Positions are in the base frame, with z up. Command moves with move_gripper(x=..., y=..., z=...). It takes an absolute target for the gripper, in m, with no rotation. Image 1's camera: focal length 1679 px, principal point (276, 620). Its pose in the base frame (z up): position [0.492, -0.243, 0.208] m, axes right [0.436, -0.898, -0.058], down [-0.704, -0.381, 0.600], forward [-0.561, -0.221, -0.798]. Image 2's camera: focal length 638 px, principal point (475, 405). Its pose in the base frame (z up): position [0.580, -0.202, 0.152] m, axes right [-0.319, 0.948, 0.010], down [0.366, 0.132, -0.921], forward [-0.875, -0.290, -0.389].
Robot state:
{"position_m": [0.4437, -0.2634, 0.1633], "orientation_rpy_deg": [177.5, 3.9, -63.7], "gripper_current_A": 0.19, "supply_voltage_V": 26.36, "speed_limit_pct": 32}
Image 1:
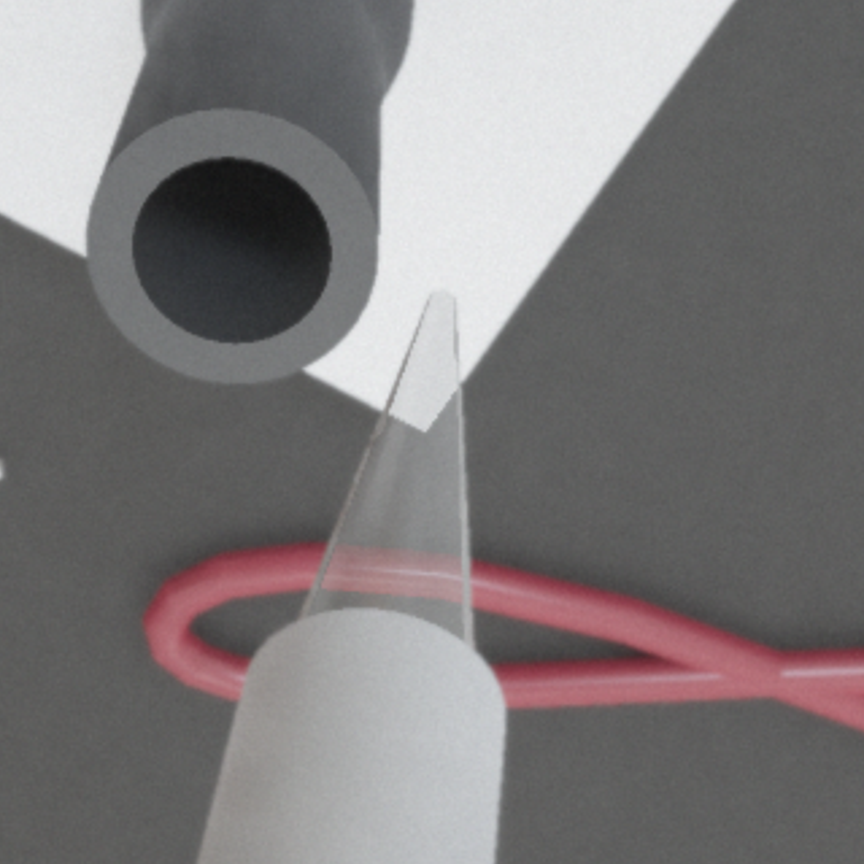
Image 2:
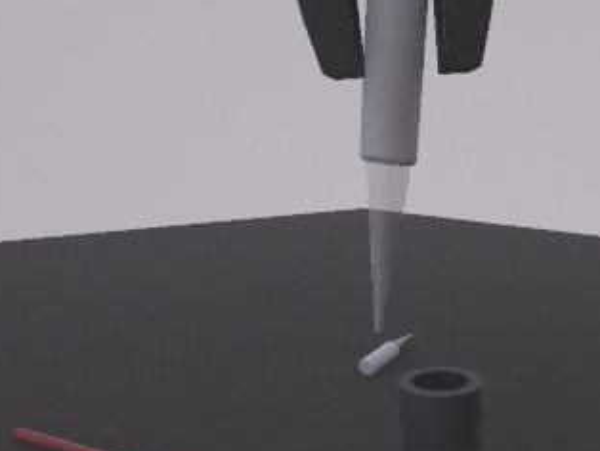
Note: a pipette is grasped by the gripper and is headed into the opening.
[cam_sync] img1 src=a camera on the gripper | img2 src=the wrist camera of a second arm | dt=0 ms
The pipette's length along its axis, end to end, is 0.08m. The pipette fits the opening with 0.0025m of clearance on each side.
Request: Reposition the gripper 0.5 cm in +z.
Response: move_gripper(x=0.4437, y=-0.2634, z=0.1683)

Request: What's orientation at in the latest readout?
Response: [177.5, 3.9, -63.7]
